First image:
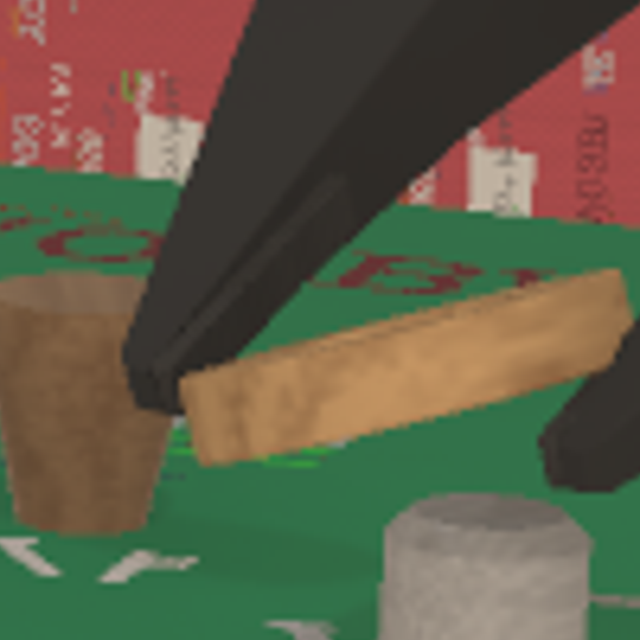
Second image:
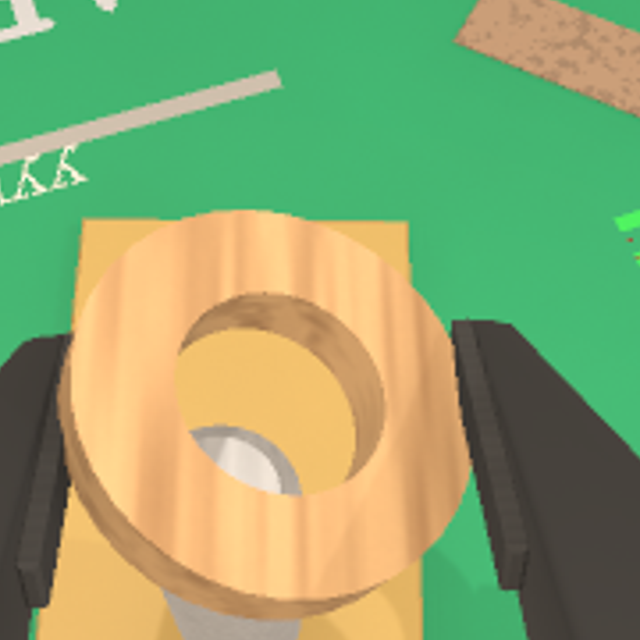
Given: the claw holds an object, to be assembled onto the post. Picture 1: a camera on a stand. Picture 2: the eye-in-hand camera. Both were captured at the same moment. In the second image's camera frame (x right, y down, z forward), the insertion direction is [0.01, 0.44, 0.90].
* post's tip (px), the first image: [489, 511]
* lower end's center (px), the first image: [420, 410]
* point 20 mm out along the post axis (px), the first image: [502, 265]
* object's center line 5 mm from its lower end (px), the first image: [405, 348]
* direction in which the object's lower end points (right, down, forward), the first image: [0.24, 0.97, 0.00]
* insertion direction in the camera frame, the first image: [-0.05, 0.98, 0.17]
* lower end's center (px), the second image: [258, 421]
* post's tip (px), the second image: [216, 497]
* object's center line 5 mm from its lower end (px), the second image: [275, 399]
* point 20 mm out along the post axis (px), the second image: [199, 415]
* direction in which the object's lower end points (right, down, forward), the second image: [-0.32, 0.44, 0.84]
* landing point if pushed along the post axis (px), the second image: [261, 454]
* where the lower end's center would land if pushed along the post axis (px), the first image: [415, 511]
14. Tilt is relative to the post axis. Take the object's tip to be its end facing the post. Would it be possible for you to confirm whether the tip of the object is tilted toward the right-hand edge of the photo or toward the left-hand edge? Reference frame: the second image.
It is tilted toward the left-hand edge.
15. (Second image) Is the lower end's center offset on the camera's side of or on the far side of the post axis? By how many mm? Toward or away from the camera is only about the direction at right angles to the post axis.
4 mm to the far side
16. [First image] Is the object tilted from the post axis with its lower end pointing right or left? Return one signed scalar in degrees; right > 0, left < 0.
17
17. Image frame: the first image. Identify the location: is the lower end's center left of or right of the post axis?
left
